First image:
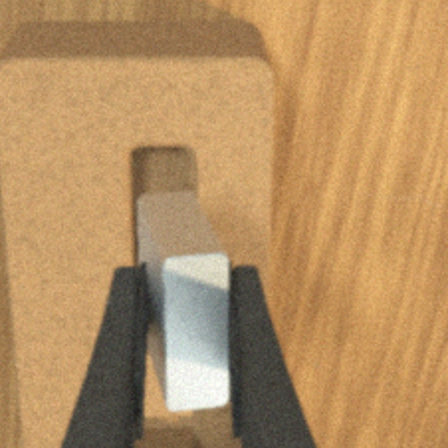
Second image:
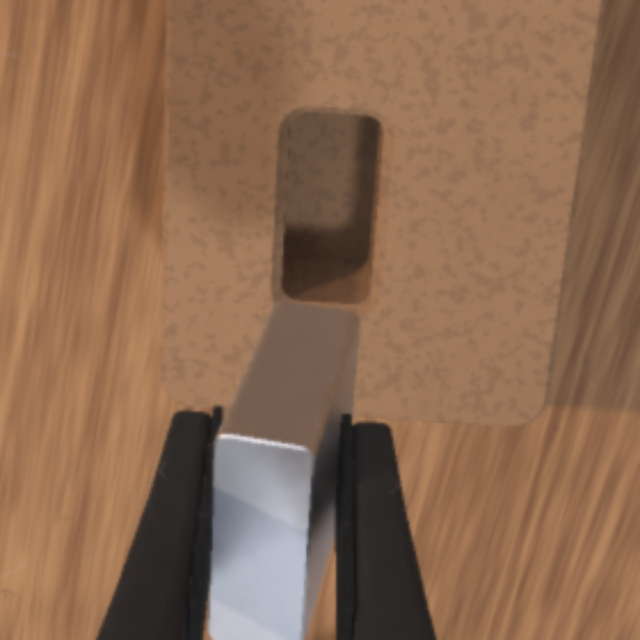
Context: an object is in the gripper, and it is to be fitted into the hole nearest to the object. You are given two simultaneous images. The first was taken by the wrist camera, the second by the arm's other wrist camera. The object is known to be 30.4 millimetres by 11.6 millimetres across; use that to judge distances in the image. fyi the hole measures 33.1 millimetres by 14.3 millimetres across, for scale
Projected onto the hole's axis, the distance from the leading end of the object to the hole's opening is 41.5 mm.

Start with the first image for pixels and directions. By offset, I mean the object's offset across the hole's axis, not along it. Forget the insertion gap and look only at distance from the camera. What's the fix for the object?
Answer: Move it away from the camera.

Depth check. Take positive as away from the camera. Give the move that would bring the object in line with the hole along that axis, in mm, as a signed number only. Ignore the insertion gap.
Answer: +7

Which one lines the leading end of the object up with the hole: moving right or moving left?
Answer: left

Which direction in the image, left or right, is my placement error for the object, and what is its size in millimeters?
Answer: Right, 2 mm

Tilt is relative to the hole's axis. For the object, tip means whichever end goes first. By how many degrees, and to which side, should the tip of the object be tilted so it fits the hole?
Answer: 10° to the right

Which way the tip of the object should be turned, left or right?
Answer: It should be turned to the right.

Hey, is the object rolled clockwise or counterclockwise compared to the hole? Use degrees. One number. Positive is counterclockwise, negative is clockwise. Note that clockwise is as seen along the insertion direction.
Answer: 0

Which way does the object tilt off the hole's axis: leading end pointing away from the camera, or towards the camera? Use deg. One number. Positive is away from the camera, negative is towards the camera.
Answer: 1
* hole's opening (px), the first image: (160, 215)
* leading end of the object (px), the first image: (167, 263)
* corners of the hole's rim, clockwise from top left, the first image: (128, 148), (190, 148), (191, 278), (132, 279)
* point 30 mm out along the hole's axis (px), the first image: (158, 270)
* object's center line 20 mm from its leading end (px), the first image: (186, 308)
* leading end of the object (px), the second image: (310, 402)
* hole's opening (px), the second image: (331, 215)
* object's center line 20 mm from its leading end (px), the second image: (278, 493)
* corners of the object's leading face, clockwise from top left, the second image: (272, 297), (361, 311), (346, 502), (263, 488)
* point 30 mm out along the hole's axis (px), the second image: (330, 313)
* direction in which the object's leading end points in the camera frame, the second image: [0.23, -0.41, 0.88]
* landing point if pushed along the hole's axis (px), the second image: (314, 254)
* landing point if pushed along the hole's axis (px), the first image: (169, 187)

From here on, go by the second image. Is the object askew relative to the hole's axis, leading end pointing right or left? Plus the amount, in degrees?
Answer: right, 10°

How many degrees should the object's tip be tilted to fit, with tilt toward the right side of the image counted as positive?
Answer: -10°
